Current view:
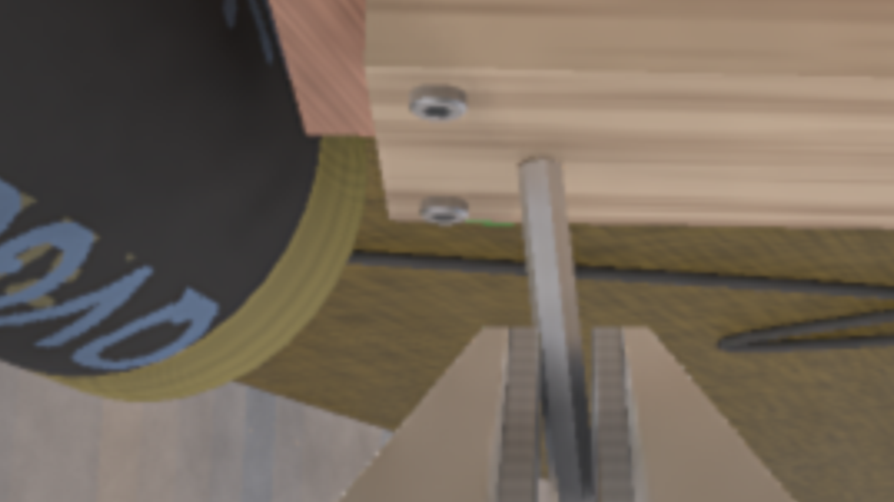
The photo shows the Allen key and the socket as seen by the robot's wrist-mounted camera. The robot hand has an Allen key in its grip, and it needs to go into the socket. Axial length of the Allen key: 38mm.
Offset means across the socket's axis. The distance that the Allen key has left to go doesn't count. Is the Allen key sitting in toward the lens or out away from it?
in
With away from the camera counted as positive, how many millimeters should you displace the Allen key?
3 mm
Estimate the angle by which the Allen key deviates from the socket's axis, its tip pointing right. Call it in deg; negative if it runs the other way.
-6
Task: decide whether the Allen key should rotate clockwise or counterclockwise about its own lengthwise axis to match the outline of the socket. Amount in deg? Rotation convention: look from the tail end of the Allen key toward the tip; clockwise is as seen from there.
Unclear from this view: somewhere between 33° clockwise and 1° counterclockwise. A closer look or another angle would help.
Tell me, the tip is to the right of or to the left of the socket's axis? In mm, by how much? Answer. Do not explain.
0 mm
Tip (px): (539, 164)
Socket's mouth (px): (540, 166)
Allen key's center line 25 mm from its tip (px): (568, 444)
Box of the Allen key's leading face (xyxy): [517, 156, 560, 172]
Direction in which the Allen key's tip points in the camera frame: [-0.10, -0.97, 0.23]
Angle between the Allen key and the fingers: 54°
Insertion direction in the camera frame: [0.00, -0.97, 0.23]
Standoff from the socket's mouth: 1 mm
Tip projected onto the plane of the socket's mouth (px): (539, 154)
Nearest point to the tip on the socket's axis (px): (540, 176)
